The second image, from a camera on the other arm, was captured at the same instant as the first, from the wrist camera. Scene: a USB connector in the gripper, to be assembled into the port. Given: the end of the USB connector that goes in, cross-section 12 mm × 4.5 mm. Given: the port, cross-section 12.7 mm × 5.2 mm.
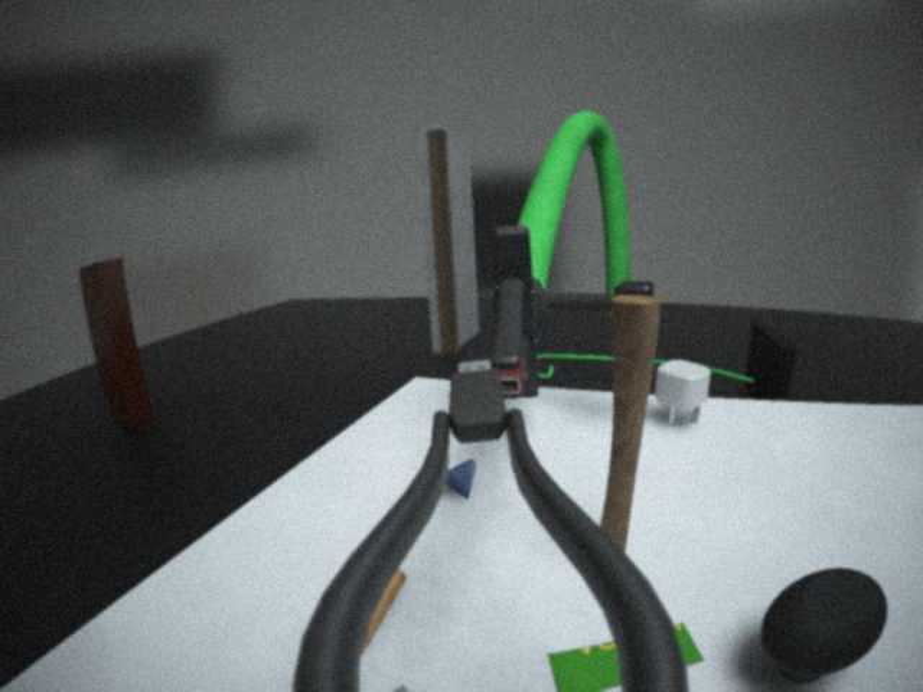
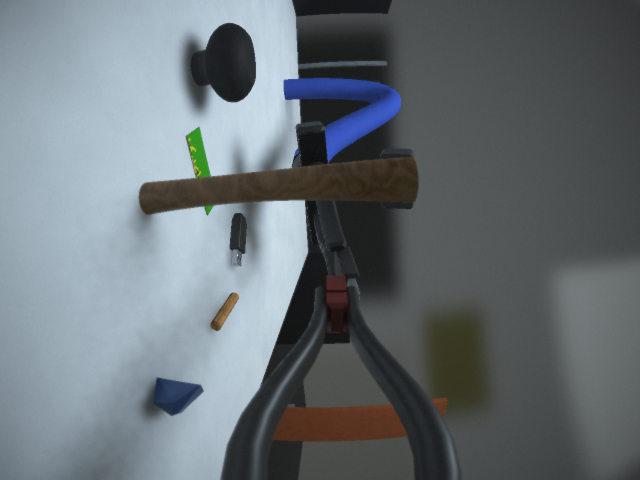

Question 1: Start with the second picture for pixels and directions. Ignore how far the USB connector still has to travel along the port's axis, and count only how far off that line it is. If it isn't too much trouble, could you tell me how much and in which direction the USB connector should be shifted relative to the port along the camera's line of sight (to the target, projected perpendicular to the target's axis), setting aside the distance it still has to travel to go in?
10.8 mm toward the camera
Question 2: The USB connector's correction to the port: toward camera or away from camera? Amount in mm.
Toward camera, 10.8 mm.
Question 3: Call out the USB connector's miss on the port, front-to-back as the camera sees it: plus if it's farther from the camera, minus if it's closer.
+10.8 mm
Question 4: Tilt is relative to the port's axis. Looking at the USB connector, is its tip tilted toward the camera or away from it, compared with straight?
away
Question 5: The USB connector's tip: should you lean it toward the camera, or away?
toward
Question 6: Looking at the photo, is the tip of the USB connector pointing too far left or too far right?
It's pointing too far right.
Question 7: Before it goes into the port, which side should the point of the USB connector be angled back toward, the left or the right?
It should be angled back toward the left.
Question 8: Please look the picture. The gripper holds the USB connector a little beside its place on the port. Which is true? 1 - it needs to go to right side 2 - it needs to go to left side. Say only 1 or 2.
2
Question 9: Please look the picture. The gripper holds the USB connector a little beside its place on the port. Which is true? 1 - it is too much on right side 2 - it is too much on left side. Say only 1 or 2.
1
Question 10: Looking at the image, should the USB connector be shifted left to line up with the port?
Yes
